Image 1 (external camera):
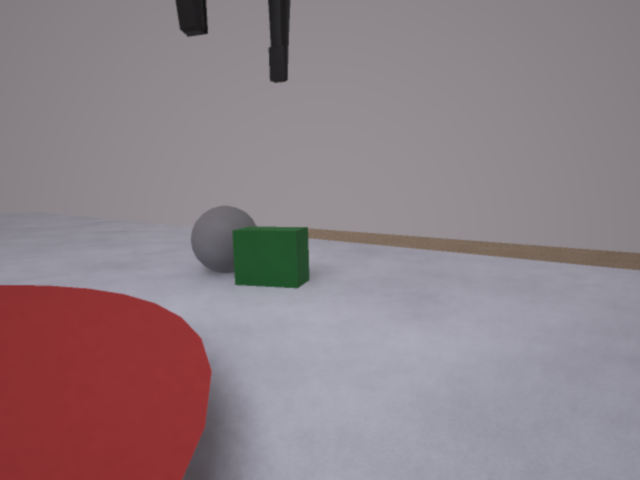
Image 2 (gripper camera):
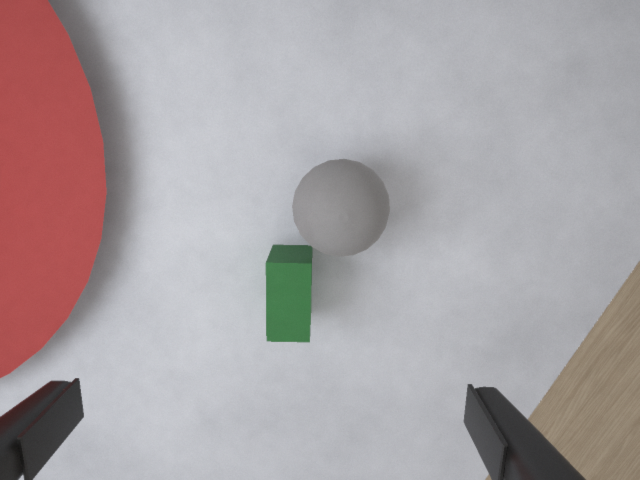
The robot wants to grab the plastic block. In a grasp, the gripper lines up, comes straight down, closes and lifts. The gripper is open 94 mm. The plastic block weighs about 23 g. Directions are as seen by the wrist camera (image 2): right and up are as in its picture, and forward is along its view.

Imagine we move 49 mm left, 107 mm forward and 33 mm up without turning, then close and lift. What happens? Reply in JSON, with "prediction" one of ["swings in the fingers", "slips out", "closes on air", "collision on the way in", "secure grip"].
{"prediction": "collision on the way in"}

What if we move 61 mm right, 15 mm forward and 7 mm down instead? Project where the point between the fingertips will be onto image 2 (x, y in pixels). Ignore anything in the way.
[498, 406]

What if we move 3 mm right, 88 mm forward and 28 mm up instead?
[301, 266]
